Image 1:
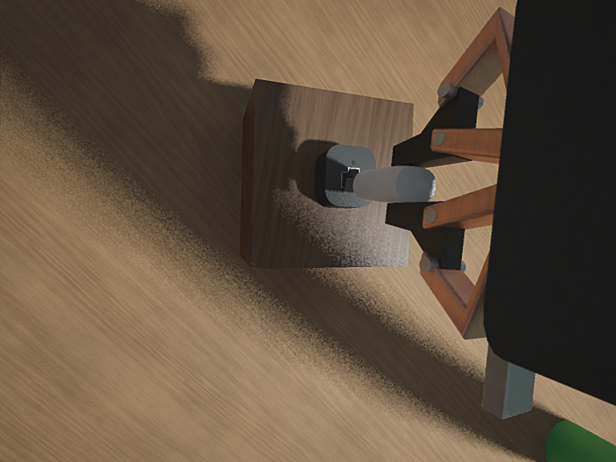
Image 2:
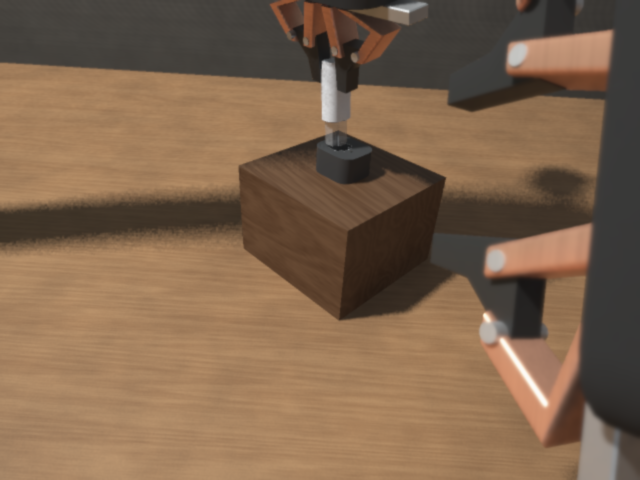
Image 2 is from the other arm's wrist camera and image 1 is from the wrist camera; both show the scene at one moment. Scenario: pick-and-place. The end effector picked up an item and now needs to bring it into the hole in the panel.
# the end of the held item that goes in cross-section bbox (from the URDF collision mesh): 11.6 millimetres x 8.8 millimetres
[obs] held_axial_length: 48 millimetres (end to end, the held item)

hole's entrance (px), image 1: (353, 180)
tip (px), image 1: (356, 186)
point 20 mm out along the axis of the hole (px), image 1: (373, 174)
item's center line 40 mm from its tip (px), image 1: (402, 185)
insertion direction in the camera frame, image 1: [-0.29, -0.03, 0.96]
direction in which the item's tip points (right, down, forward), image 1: [-0.29, -0.12, 0.95]
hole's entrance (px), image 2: (340, 146)
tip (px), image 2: (336, 143)
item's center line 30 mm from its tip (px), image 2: (336, 93)
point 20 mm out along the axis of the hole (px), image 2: (342, 115)
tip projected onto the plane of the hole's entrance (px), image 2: (336, 145)
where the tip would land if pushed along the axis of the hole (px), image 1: (354, 187)
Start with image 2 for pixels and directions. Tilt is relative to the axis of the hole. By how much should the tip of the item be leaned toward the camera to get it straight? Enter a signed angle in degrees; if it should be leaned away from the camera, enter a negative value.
-4°
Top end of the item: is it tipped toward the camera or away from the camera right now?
away
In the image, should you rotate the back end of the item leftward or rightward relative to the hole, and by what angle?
Rightward, 4°
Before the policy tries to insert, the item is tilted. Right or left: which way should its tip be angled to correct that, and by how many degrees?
Left, 4 degrees
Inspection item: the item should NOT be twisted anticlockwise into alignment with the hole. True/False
False
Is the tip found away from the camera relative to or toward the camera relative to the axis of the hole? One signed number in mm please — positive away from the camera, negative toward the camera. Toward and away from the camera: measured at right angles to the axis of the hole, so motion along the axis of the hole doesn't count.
2
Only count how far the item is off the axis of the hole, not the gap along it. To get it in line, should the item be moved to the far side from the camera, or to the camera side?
To the camera side, 2 mm.
